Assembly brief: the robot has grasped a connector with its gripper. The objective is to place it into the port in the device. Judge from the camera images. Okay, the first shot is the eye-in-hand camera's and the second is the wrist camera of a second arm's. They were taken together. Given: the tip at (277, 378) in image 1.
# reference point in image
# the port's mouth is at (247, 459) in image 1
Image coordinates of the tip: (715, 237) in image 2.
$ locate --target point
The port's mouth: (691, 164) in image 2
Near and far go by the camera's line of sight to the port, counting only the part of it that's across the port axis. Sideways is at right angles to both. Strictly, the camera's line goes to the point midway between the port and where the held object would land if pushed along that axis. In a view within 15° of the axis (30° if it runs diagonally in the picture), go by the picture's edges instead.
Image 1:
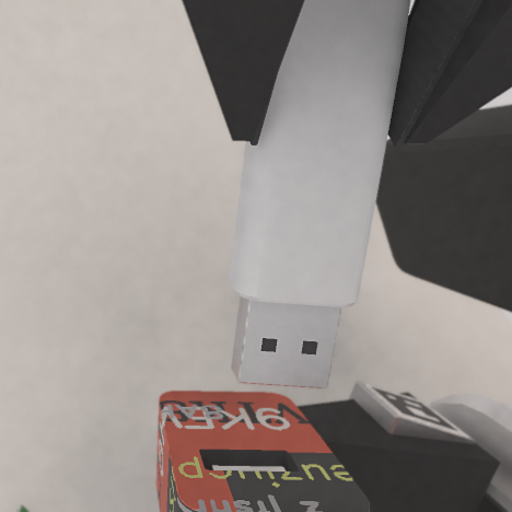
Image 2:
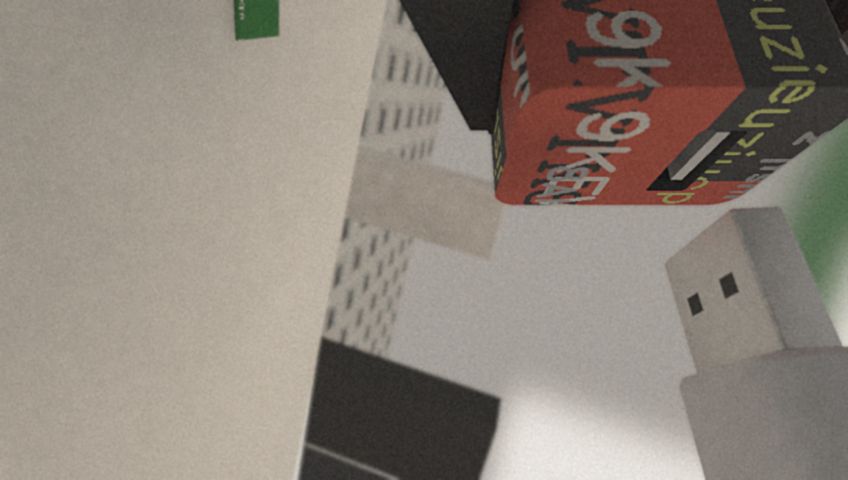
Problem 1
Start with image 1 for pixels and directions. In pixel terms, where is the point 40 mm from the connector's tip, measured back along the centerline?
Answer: (324, 71)

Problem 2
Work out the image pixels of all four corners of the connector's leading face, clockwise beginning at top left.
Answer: (230, 368), (314, 374), (328, 389), (237, 383)

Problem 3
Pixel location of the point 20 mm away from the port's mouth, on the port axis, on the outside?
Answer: (257, 317)

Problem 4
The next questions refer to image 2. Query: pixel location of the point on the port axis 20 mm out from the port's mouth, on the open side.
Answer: (738, 343)

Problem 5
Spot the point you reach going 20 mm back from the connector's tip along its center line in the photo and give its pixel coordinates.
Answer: (799, 472)

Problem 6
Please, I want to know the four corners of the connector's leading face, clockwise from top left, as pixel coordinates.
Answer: (662, 262), (729, 207), (782, 204), (703, 260)

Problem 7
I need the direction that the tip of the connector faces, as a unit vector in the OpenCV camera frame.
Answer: [-0.05, -0.90, 0.43]

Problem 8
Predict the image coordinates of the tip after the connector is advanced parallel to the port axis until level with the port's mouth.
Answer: (690, 143)

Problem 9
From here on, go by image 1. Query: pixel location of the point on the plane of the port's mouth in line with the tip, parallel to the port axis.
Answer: (272, 450)

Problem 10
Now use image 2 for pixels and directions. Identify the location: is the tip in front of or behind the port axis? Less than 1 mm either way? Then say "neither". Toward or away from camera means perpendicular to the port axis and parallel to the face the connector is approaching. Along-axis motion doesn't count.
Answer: In front

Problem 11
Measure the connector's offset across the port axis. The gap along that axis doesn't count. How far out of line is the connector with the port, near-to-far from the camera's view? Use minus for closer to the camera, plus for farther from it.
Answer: -5 mm

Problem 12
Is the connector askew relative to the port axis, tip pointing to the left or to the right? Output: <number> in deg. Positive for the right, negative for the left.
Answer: -4

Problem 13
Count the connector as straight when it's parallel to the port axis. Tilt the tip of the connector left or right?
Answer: Right
